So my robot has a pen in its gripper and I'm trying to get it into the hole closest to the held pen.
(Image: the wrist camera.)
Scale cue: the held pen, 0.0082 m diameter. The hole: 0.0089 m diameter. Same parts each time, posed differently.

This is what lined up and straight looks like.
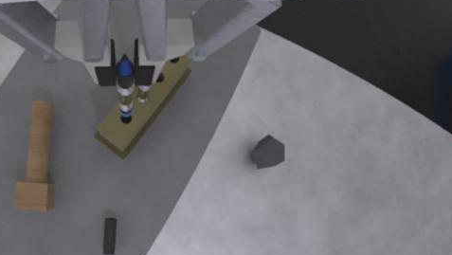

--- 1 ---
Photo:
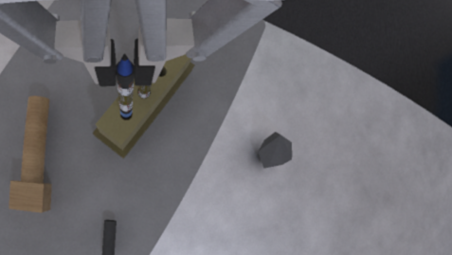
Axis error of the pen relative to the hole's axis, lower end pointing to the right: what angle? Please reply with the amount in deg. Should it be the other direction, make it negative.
0.0

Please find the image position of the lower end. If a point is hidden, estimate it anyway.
[126, 111]

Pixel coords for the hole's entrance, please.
[126, 113]

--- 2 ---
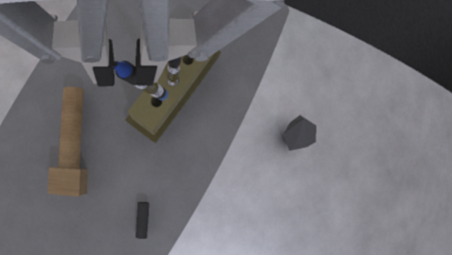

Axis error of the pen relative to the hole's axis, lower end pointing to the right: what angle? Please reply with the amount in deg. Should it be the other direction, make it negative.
11.4

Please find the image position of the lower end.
[162, 94]

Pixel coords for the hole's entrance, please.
[156, 101]

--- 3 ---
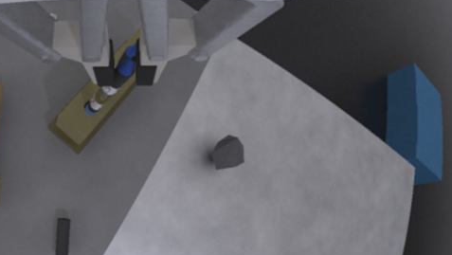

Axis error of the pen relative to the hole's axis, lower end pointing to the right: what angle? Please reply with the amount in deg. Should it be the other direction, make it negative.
-1.7

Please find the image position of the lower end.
[91, 109]

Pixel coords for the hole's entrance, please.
[90, 106]

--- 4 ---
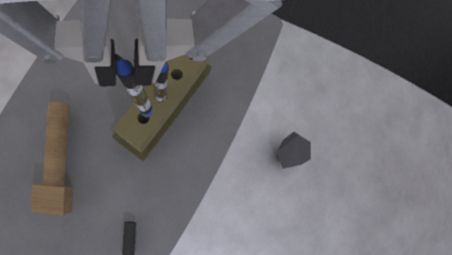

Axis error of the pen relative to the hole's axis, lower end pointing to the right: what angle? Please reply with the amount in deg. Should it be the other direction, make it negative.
5.3

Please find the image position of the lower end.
[147, 111]

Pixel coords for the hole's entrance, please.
[143, 117]

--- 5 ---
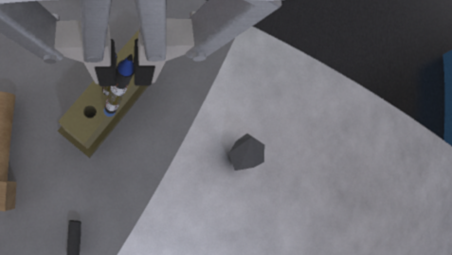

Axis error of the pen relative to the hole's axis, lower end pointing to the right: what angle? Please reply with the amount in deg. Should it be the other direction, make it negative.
-4.5

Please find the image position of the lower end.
[109, 111]

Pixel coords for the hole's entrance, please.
[90, 111]

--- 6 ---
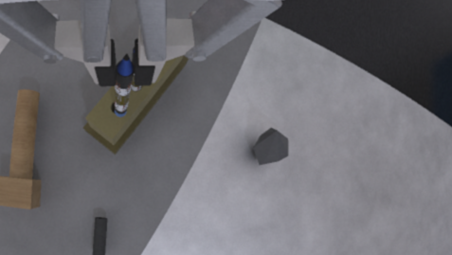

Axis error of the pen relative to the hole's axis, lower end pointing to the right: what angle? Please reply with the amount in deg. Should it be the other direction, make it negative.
-1.8

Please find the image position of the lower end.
[120, 111]

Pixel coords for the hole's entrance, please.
[117, 107]

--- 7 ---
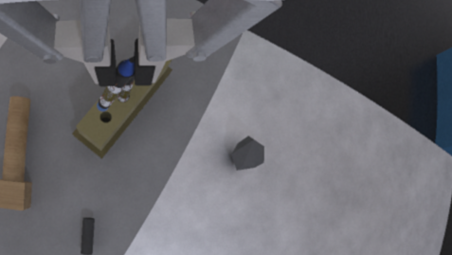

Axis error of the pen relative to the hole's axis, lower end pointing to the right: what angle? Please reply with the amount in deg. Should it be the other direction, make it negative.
-6.8

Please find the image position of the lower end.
[102, 105]

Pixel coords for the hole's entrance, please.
[105, 116]
